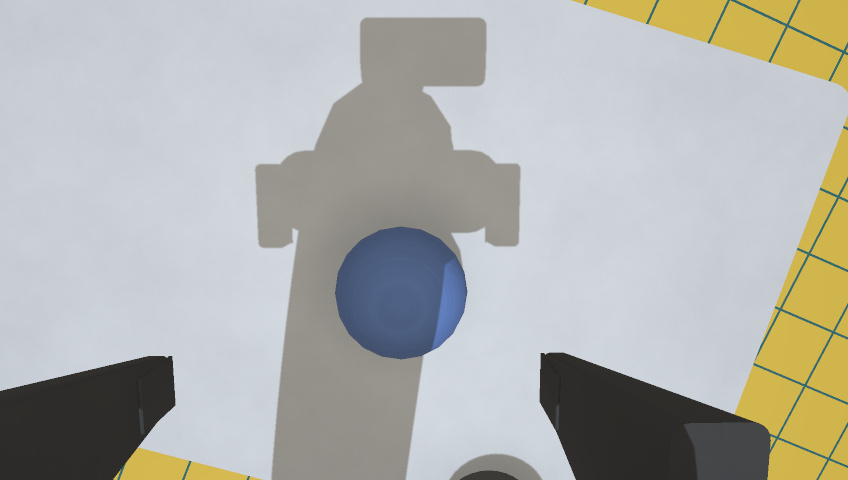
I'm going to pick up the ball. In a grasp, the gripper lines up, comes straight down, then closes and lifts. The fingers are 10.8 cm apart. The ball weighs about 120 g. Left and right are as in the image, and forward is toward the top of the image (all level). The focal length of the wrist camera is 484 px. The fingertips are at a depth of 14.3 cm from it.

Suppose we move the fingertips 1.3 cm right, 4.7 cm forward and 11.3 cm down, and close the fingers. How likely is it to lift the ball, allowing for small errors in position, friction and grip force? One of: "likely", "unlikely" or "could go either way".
unlikely

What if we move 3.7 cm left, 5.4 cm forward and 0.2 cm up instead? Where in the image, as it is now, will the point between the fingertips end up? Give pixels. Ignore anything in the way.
[220, 195]

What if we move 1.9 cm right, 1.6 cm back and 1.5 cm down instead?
[420, 405]
